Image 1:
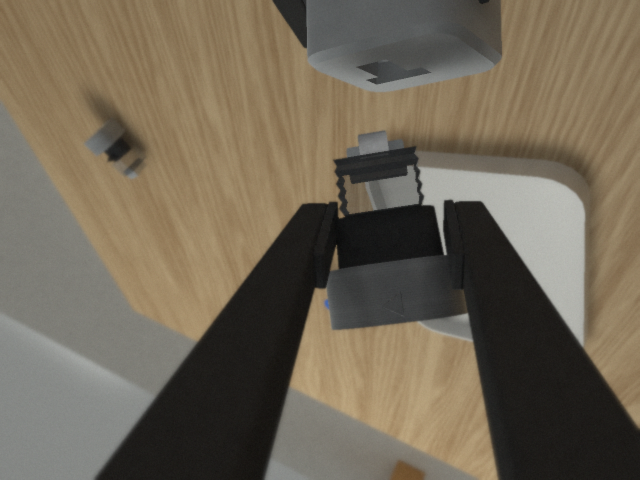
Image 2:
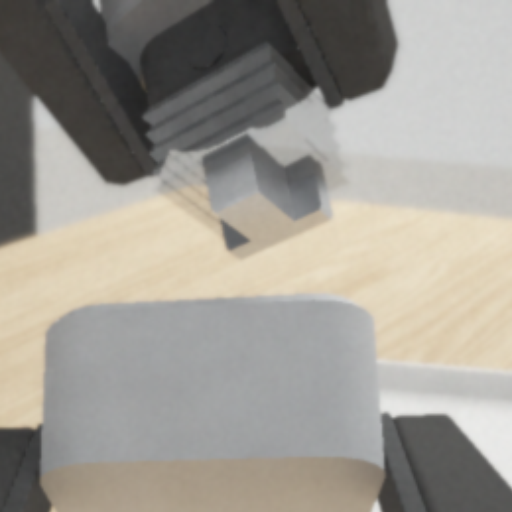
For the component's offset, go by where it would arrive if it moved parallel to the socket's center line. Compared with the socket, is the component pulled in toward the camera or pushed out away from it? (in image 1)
Pulled in
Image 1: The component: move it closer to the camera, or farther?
Farther
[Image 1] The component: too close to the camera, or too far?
Too close
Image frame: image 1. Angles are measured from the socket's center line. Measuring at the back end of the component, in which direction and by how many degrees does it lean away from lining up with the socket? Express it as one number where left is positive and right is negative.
-7°
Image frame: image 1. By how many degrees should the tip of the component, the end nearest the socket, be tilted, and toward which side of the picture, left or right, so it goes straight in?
7° to the right
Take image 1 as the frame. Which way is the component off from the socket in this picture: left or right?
left
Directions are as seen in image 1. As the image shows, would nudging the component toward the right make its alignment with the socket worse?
No
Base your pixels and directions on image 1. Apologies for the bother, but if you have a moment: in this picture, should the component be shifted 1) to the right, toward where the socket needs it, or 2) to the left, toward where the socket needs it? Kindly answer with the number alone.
1
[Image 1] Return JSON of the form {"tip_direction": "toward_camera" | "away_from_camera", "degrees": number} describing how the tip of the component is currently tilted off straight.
{"tip_direction": "away_from_camera", "degrees": 5}
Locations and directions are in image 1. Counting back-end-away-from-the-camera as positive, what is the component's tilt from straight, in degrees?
-5 degrees
